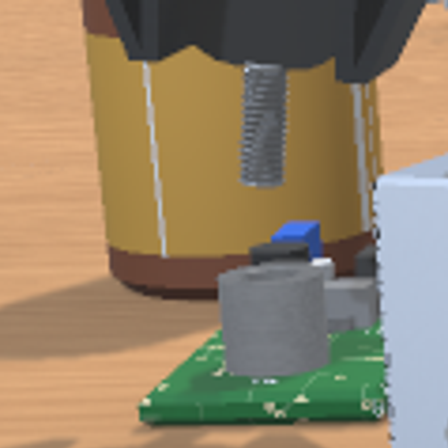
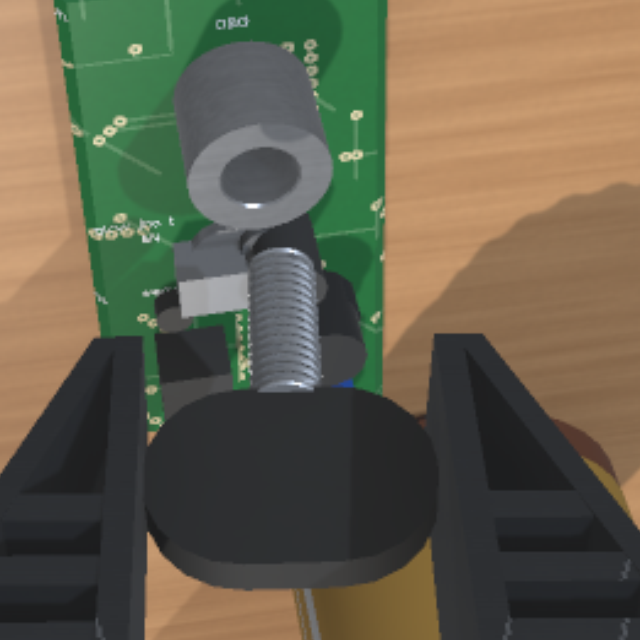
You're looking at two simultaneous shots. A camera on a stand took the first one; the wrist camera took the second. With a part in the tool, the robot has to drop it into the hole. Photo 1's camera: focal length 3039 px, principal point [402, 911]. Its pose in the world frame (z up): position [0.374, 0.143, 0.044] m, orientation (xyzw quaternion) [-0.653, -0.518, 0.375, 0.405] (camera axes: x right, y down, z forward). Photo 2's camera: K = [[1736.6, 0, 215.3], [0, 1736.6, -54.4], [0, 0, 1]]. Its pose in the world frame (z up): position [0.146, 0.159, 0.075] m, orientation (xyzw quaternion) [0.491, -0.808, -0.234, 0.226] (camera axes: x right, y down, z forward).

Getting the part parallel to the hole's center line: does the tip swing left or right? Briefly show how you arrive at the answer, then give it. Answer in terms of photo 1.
Tip at [261, 182]
10 mm back along its center line: [265, 84]
If it were straight, that would be at [253, 84]
The difference has a component of 12.0 px right
At about 9.67 px/mm, that's 12.0 / 9.67 = 1.2 mm
Its back end leans asin(1.2 / 10) = 7° that way, so its tip points left
Final answer: Right

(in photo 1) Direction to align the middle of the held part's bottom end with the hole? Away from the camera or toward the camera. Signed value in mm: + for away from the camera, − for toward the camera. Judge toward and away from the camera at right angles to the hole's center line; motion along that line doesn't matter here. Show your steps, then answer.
Photo 1: tip at [261, 182], hole at [270, 274]
Photo 2: tip at [280, 268], hole at [260, 177]
Let g be the gap along the axis, d the offset away from photo 1's camera, and s the offset to the right in photo 1
s ≈ 0.0 mm
In photo 1 it looks 9.3 mm out along the axis: 0.98 g + 0.19 d = 9.3
In photo 2 it looks 6.7 mm out along the axis: 0.72 g + 0.69 d + 0.1 s = 6.7
Solving: g = 9.5 mm, d = -0.2 mm
Final answer: 0.2
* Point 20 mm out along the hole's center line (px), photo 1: [253, 79]
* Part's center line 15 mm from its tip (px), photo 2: [288, 439]
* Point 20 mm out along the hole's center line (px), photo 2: [306, 385]
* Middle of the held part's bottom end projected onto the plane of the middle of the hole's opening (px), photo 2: [260, 176]
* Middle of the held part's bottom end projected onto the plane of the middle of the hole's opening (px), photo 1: [269, 274]
